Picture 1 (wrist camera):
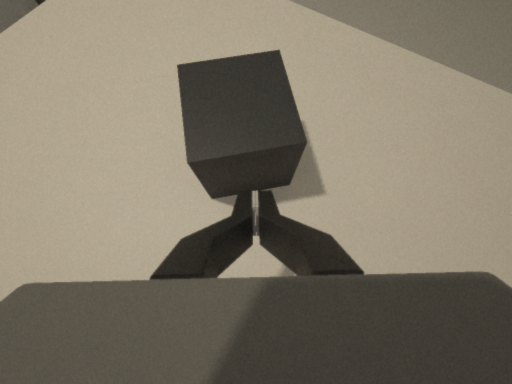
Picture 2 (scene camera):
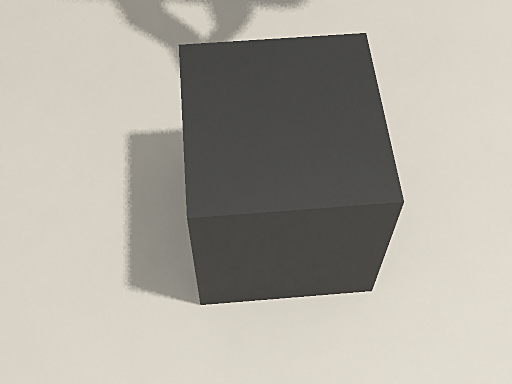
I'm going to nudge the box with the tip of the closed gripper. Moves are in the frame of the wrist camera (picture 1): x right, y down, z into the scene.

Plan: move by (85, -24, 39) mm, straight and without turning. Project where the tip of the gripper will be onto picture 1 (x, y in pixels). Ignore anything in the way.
(361, 171)

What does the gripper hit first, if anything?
Nothing
